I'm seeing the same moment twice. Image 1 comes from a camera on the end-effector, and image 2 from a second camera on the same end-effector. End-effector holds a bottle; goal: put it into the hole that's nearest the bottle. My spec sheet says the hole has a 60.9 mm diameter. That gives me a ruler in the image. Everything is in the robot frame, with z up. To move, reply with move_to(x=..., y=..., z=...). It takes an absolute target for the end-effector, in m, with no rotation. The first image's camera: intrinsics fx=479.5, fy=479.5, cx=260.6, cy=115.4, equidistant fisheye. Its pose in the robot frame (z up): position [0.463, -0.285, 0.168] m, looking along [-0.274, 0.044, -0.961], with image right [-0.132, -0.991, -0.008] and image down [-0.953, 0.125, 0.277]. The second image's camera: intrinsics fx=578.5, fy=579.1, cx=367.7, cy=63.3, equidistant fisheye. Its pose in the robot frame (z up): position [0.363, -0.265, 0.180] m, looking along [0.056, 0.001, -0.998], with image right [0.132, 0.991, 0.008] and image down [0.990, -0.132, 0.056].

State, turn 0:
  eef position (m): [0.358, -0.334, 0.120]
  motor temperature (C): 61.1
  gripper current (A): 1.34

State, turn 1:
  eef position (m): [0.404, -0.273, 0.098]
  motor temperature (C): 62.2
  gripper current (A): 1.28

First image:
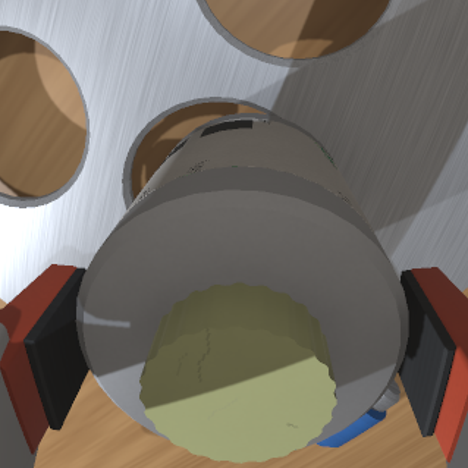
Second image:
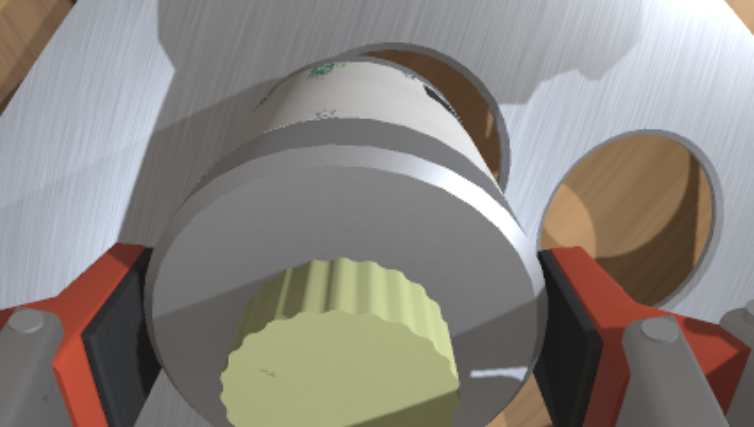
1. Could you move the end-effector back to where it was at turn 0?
move_to(x=0.358, y=-0.334, z=0.120)

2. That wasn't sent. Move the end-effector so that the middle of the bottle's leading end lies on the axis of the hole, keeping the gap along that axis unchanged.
move_to(x=0.406, y=-0.263, z=0.098)

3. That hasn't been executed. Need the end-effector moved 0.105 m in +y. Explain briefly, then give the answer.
Now at [0.404, -0.273, 0.098]
Move by [0.000, 0.105, 0.000]
x: 0.404 + 0.000 = 0.404
y: -0.273 + 0.105 = -0.168
z: 0.098 + 0.000 = 0.098
Answer: move_to(x=0.404, y=-0.168, z=0.098)
